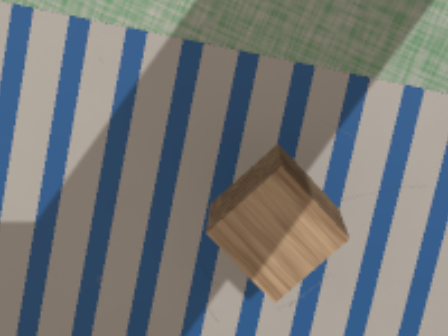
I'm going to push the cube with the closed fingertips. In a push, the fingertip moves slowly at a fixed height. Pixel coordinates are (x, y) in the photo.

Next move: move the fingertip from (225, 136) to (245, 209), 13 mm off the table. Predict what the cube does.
It slides, and turns counterclockwise by about 20° (seen from above).
